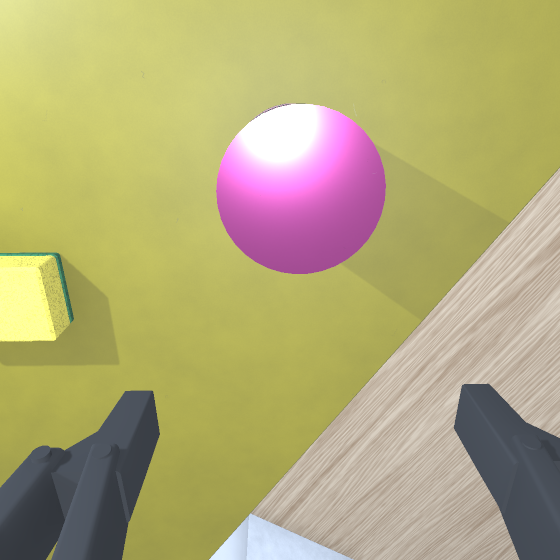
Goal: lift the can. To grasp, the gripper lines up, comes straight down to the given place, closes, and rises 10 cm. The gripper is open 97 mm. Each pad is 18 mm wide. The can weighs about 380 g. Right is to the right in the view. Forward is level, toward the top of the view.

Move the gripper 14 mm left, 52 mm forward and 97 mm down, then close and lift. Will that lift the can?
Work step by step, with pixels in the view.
Open fingertips: (165, 190) and (364, 188)
Their height above the table: 88 mm
Way in: a finger hits the can at (373, 216).
Answer: No.

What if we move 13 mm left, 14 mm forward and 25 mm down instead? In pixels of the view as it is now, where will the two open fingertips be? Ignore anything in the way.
(133, 335) and (400, 330)
